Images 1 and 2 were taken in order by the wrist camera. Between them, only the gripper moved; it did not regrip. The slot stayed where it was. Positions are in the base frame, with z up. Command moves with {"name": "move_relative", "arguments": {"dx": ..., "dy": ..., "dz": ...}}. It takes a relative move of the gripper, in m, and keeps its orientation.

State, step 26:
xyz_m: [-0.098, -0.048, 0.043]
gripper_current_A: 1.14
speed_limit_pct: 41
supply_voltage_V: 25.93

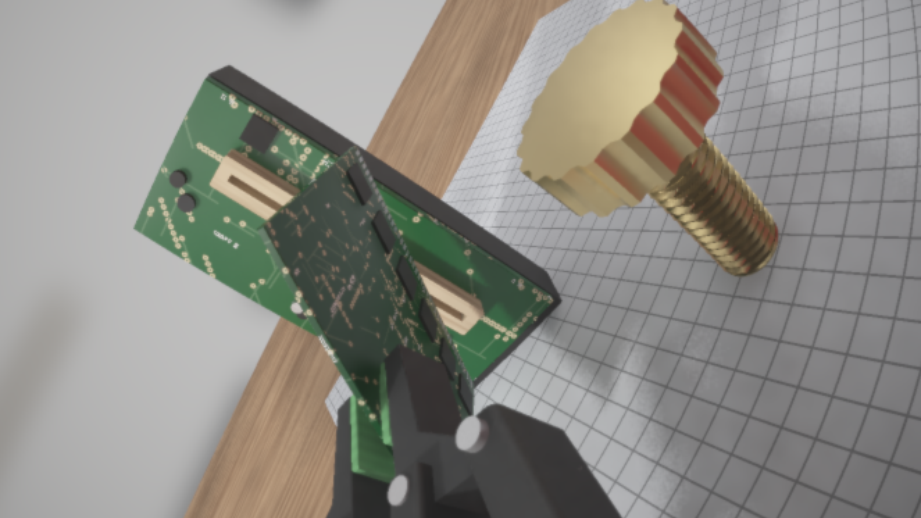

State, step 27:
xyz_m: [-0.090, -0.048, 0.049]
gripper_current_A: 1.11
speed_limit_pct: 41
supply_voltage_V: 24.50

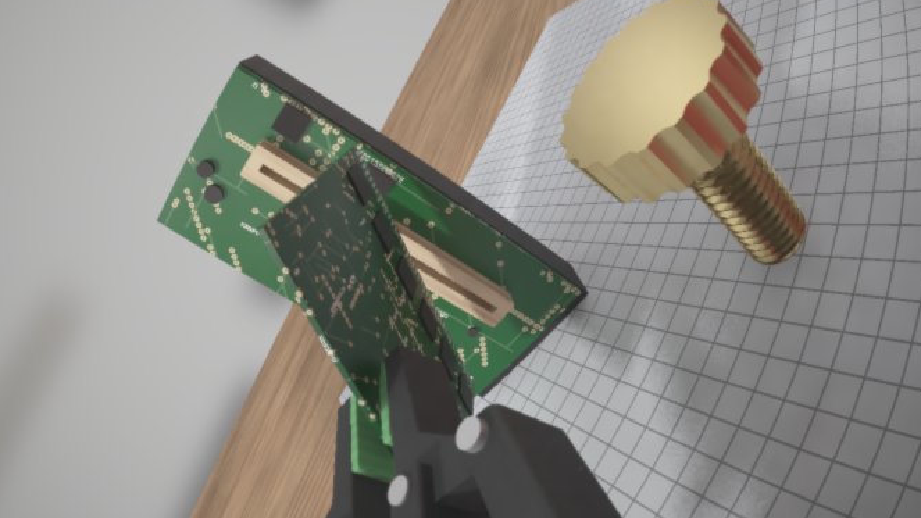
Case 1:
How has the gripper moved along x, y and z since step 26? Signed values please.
[0.008, 0.000, 0.006]
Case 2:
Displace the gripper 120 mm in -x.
{"name": "move_relative", "arguments": {"dx": -0.120, "dy": 0.000, "dz": 0.000}}
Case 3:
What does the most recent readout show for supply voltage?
24.50 V
